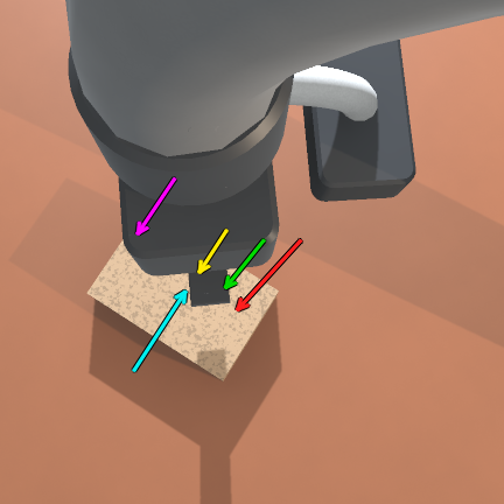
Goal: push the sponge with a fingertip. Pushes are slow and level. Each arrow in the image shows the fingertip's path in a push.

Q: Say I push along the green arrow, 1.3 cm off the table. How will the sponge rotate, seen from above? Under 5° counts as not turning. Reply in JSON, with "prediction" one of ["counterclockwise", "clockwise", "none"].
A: {"prediction": "clockwise"}

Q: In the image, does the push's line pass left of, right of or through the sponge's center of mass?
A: Right of it

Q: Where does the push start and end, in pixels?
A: From (263, 240) to (226, 287)
